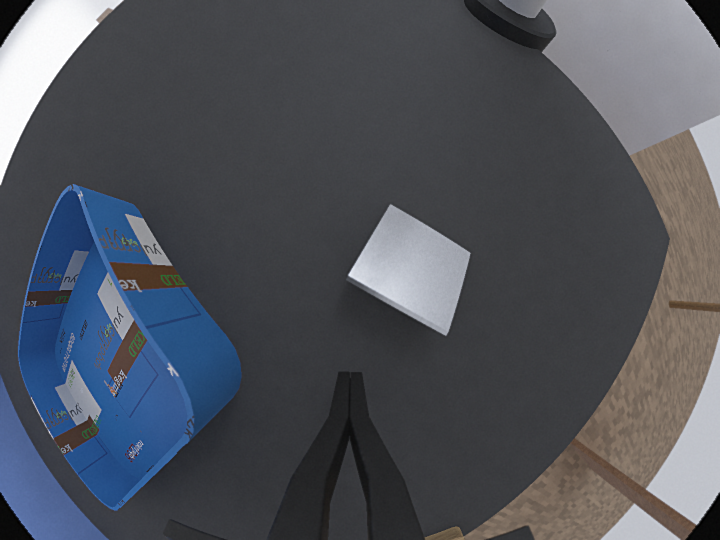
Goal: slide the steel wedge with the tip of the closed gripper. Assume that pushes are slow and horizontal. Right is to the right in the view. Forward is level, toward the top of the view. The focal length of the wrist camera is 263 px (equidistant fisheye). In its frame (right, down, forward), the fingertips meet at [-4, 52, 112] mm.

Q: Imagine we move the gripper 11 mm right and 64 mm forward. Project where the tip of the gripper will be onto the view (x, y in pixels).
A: [375, 242]

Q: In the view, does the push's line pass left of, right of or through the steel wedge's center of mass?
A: Left of it

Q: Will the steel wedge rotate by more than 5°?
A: Yes

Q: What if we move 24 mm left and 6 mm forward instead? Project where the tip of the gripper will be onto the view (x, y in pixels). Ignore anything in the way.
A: [297, 371]

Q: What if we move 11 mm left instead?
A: [326, 385]

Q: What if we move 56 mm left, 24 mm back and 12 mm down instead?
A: [250, 409]
